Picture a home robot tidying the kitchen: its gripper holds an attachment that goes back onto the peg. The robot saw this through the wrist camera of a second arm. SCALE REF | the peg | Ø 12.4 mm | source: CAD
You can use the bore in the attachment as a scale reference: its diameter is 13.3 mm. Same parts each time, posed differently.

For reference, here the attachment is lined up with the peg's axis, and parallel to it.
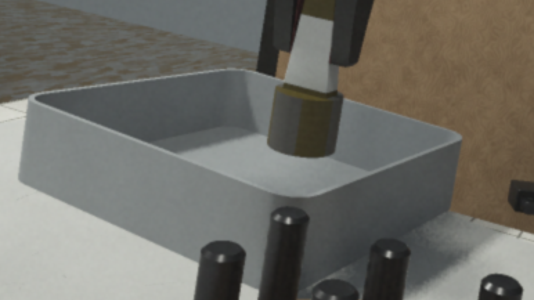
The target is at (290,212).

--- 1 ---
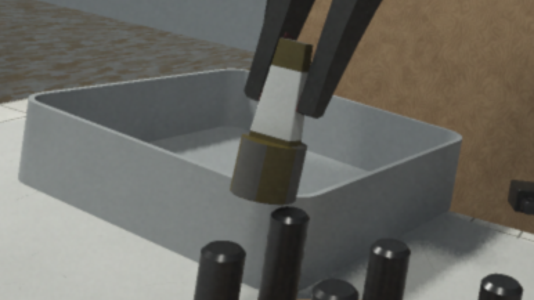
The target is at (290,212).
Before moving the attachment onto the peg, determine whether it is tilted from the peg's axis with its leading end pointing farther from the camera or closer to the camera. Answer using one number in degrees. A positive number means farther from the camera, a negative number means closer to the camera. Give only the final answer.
-7
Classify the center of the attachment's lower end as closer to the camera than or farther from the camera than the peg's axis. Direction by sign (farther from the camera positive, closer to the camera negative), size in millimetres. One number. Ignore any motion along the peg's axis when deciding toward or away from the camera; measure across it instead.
7.8
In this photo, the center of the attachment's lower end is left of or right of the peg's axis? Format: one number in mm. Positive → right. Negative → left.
-9.6
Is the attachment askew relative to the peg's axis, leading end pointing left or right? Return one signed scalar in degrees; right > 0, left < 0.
-3

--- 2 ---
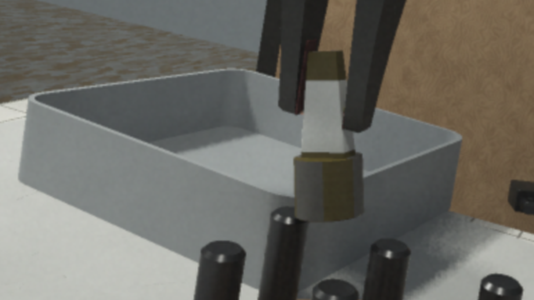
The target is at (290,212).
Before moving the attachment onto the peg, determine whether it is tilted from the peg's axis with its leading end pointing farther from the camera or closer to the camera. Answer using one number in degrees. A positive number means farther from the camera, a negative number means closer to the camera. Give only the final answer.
-9
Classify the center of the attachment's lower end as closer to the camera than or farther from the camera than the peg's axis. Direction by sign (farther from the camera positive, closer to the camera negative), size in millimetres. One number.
-4.3
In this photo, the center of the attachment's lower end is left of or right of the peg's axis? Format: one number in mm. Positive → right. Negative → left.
12.2
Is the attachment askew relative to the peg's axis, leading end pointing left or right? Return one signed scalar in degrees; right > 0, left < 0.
11

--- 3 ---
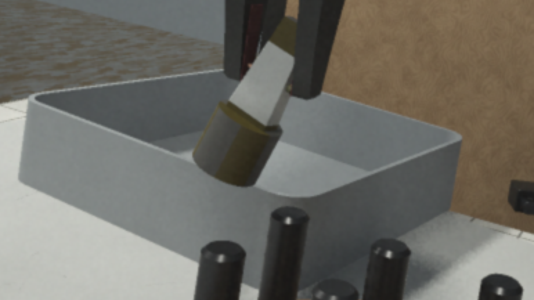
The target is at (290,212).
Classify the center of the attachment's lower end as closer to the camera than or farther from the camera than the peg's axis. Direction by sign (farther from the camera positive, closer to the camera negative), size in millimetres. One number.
-2.0
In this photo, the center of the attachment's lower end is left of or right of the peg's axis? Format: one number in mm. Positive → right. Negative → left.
-22.4
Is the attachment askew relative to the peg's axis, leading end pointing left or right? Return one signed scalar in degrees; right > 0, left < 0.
-19

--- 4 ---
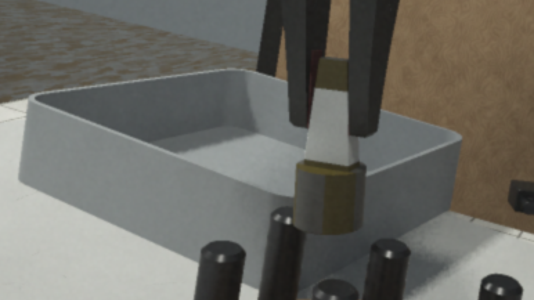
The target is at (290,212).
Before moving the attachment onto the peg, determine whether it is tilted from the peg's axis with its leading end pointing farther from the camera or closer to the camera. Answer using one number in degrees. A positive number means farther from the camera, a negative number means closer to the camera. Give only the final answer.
-3
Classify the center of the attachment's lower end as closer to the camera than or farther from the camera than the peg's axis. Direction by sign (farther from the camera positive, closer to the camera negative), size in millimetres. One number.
-8.8
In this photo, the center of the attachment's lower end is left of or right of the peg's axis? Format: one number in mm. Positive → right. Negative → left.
12.1
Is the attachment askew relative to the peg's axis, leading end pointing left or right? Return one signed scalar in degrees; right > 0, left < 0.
6

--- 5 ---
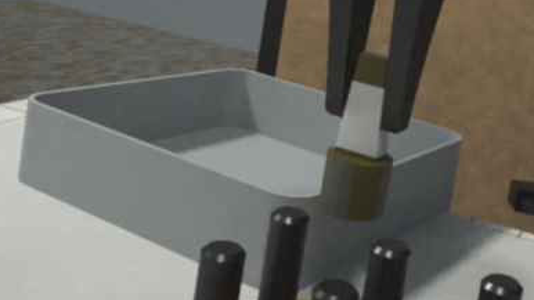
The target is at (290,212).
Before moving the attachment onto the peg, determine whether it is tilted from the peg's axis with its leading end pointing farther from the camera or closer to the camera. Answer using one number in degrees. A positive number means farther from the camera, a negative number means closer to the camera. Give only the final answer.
0
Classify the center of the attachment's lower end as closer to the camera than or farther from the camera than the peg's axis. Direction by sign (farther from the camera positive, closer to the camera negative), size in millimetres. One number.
5.0
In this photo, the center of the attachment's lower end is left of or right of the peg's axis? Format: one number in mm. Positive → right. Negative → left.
19.1
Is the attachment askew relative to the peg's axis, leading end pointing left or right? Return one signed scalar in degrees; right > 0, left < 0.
0

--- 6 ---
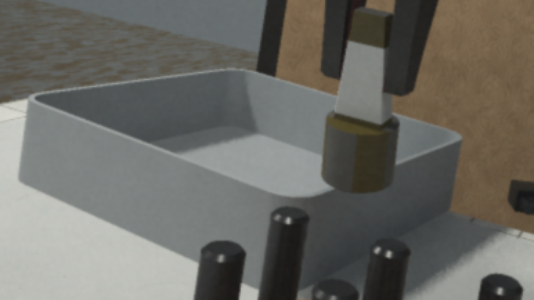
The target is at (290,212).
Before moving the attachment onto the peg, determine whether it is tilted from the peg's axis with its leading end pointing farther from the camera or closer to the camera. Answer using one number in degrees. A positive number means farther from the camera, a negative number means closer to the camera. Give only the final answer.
7
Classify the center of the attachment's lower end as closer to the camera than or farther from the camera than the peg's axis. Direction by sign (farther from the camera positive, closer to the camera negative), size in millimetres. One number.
-16.6
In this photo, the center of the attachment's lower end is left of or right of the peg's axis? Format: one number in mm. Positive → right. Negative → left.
18.4
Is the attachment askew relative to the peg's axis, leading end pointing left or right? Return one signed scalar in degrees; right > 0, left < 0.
4

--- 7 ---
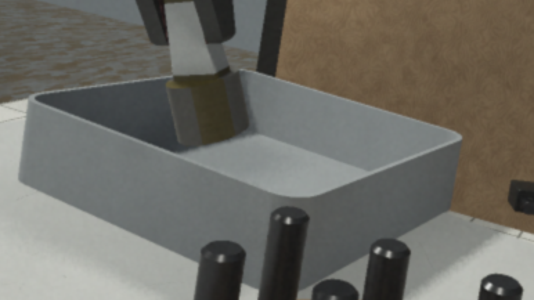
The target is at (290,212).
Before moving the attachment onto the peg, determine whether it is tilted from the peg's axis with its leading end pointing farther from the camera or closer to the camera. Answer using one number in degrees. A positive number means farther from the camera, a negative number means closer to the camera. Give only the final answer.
3
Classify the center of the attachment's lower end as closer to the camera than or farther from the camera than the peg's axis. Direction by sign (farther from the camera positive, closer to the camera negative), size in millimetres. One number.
-2.9
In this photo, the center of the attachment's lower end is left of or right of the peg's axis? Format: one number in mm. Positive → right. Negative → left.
-26.9
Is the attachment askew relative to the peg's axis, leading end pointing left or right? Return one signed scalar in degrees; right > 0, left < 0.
19
